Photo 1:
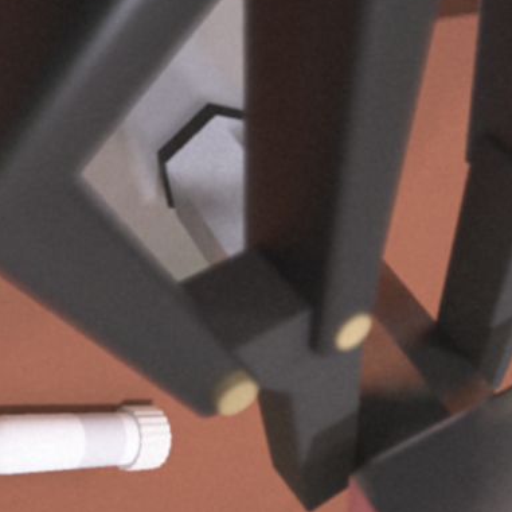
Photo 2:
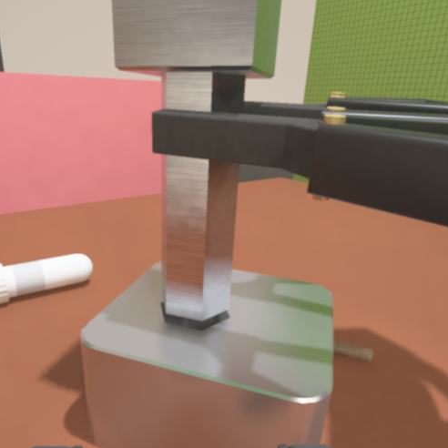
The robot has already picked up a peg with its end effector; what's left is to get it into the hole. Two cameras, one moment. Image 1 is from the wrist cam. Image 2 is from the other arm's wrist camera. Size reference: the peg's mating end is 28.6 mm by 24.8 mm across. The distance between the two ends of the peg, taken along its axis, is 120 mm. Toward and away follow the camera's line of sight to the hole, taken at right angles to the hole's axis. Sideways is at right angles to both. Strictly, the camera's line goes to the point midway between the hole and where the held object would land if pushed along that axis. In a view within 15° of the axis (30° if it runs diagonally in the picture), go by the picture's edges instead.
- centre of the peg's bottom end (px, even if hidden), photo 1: (221, 170)
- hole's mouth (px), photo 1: (216, 162)
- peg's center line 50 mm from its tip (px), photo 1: (339, 327)
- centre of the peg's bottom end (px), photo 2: (194, 303)
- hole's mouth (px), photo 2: (194, 309)
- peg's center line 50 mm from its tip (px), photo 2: (198, 179)
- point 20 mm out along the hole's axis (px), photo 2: (195, 264)
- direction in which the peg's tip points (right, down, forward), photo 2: [-0.02, 0.93, 0.38]
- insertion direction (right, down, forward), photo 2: [-0.02, 0.93, 0.38]
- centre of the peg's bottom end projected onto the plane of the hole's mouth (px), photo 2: (194, 309)
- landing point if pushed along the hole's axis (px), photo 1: (216, 162)
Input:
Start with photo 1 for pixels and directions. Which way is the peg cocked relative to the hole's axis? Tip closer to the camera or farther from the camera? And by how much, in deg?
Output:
0 degrees
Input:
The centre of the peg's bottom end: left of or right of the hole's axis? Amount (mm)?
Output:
left, 0.1 mm
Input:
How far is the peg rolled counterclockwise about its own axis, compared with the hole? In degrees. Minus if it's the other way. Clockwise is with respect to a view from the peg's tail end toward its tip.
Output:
0
